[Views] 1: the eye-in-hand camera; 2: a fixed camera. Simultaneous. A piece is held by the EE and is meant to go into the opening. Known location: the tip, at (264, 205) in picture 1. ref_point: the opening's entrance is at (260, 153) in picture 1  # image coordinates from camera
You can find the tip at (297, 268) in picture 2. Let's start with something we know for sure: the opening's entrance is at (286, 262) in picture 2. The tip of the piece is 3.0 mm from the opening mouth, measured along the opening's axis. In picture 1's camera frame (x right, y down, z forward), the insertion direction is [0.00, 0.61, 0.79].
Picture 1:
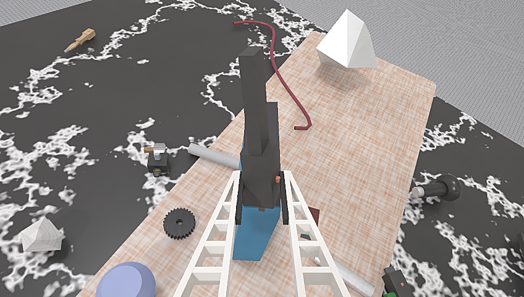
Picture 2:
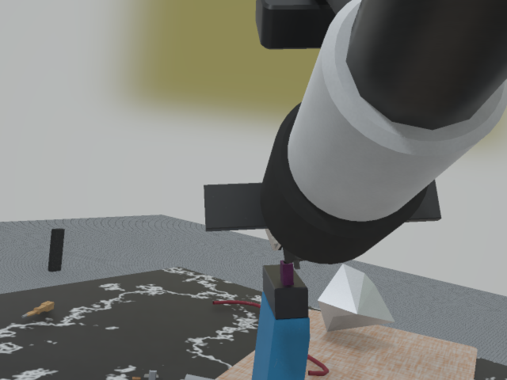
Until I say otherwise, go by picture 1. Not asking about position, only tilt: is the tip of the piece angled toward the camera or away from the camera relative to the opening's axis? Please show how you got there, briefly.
Tip at (264, 205)
50 mm back along its center line: (256, 114)
If it were straight, that would be at (264, 142)
The difference has a component of 33.0 px away from the camera
At about 1.92 px/mm, that's 33.0 / 1.92 = 17.2 mm
Its tail end leans asin(17.2 / 50) = 20° that way, so its tip points toward the camera
Final answer: toward
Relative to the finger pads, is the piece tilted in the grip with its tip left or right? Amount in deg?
right, 4°
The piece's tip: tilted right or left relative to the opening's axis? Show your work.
Tip at (264, 205)
50 mm back along its center line: (256, 114)
If it were straight, that would be at (264, 142)
The difference has a component of 8.5 px left
At about 2.55 px/mm, that's 8.5 / 2.55 = 3.3 mm
Its tail end leans asin(3.3 / 50) = 4° that way, so its tip points right
Final answer: right
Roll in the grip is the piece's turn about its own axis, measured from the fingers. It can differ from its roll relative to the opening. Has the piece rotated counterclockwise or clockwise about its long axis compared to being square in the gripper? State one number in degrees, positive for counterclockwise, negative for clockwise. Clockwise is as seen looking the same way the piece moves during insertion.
-15
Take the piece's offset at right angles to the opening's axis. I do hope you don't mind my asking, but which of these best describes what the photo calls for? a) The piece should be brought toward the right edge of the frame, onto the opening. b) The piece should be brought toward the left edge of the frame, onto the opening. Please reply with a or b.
b
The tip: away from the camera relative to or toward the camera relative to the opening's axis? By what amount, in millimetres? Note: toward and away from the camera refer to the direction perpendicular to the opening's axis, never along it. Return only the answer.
toward, 34.1 mm
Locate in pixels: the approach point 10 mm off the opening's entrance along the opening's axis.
(260, 143)
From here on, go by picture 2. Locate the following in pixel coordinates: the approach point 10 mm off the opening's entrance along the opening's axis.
(286, 248)
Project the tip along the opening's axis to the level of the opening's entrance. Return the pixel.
(297, 273)
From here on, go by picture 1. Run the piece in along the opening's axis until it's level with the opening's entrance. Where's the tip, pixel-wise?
(264, 207)
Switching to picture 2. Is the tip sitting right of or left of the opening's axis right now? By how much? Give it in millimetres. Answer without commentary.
right, 7.4 mm
